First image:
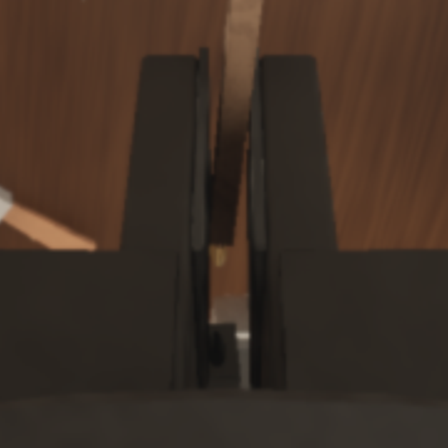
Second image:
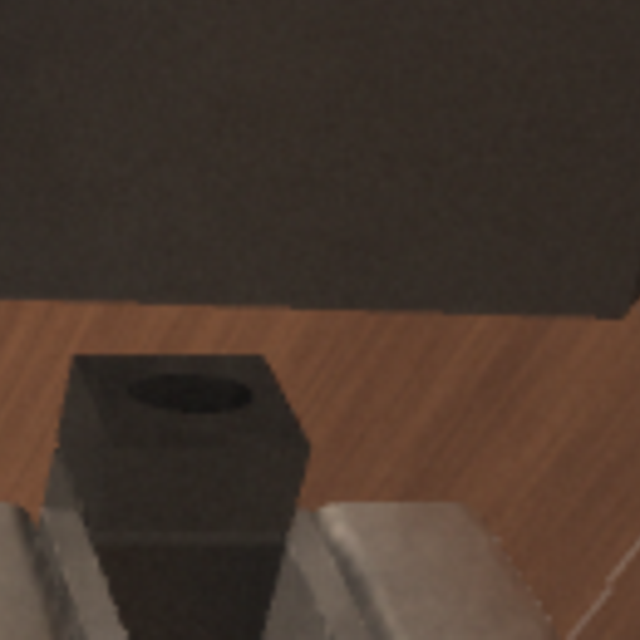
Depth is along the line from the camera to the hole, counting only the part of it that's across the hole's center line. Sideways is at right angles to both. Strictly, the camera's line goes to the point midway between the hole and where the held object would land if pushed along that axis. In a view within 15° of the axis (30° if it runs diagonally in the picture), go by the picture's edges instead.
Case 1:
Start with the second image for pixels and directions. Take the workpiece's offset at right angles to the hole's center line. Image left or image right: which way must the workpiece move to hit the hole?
Image left

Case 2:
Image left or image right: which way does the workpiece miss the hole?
Image right

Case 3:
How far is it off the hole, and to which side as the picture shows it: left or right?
5.8 mm to the right
